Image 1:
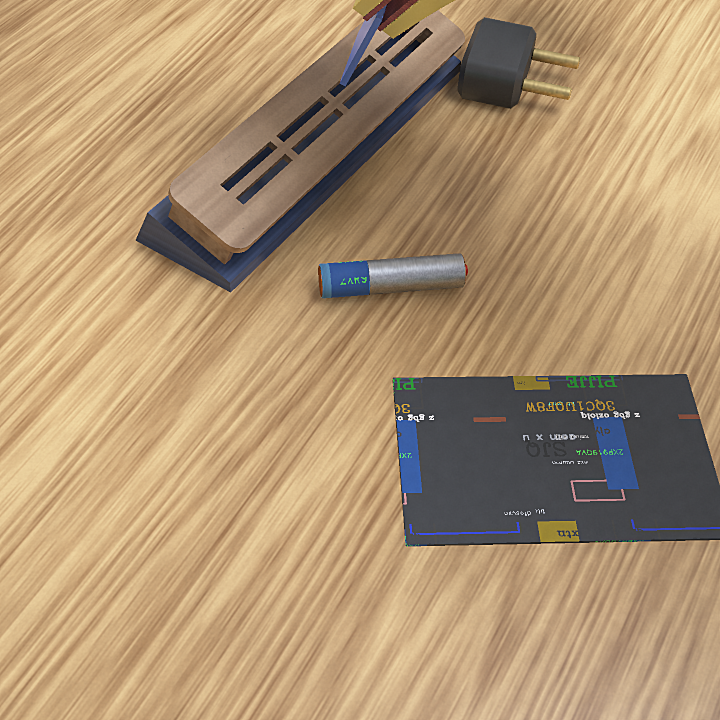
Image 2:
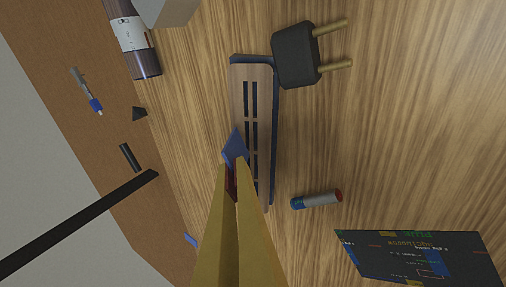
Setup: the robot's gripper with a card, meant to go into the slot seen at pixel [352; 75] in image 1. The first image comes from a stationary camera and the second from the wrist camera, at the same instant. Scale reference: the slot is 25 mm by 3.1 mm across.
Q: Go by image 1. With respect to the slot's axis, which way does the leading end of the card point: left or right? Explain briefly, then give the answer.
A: Leading end at [351, 59]
20 mm back along its center line: [373, 18]
If it were straight, that would be at [372, 17]
The difference has a component of 1.7 px right
At about 3.22 px/mm, that's 1.7 / 3.22 = 0.5 mm
Its rear end leans asin(0.5 / 20) = 1° that way, so its leading end points left
Answer: Left
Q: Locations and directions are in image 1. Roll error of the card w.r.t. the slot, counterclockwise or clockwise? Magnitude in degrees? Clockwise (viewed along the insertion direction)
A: Counterclockwise, 21 degrees
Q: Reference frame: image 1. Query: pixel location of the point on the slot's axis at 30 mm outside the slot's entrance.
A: [384, 13]
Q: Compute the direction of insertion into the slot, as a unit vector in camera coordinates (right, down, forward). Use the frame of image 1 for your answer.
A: [-0.33, 0.42, 0.84]
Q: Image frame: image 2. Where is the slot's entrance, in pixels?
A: [247, 136]
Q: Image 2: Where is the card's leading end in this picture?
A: [242, 141]
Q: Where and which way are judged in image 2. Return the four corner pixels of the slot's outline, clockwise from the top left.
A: [244, 121], [248, 121], [249, 150], [245, 150]
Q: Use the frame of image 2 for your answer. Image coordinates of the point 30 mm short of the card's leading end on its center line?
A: [231, 166]
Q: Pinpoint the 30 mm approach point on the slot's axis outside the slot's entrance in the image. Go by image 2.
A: [237, 160]
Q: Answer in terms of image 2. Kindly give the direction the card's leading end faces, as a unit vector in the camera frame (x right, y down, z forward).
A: [0.19, -0.52, 0.83]
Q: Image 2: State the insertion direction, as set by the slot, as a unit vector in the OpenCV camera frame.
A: [0.21, -0.52, 0.83]
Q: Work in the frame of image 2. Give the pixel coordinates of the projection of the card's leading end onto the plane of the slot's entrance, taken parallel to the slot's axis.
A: [243, 136]
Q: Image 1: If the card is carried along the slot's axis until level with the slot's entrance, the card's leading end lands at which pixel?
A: [345, 71]
